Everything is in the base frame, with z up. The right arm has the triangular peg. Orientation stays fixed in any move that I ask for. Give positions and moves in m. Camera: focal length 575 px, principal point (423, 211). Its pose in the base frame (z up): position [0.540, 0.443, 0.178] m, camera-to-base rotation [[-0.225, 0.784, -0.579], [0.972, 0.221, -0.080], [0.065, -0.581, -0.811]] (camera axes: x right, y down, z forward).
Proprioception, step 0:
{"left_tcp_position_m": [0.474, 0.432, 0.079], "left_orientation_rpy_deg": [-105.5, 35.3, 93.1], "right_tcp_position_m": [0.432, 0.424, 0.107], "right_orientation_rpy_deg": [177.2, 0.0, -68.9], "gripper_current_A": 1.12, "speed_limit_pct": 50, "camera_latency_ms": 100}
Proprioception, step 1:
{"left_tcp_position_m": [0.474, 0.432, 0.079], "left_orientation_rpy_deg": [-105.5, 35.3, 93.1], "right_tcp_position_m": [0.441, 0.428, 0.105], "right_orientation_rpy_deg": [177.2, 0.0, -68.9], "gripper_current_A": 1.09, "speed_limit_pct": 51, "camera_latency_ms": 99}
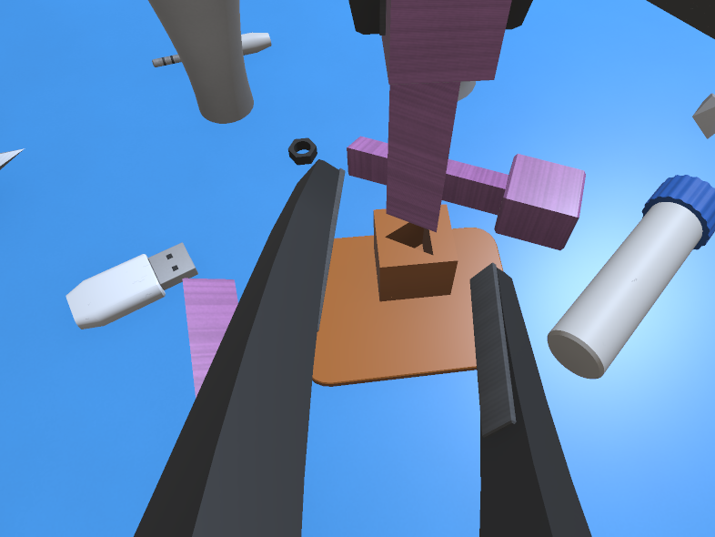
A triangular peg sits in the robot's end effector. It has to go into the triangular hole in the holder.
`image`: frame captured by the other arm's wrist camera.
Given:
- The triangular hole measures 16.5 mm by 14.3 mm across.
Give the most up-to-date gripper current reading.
1.09 A
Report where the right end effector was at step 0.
[0.432, 0.424, 0.107]
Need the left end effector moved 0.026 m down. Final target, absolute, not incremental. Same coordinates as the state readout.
[0.474, 0.432, 0.053]
